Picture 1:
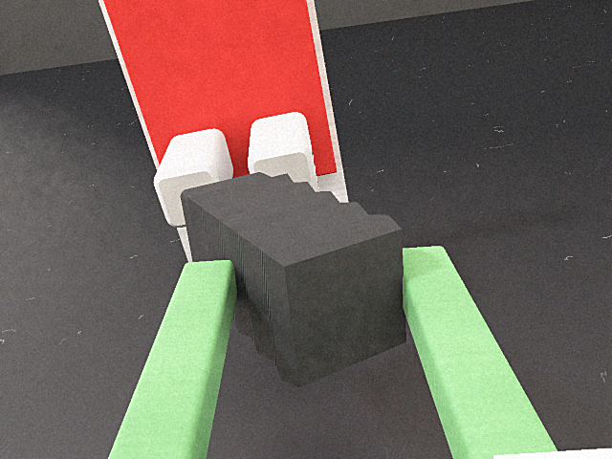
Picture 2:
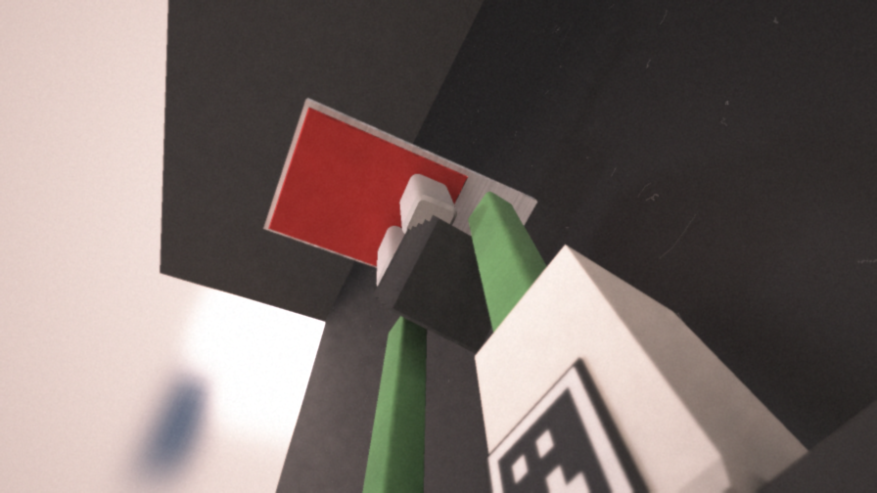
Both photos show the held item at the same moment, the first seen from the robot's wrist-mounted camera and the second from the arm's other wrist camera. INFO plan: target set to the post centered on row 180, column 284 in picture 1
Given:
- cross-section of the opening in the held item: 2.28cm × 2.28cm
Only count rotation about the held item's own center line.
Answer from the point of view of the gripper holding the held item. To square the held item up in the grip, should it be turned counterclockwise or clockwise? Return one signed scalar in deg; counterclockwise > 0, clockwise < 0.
-2
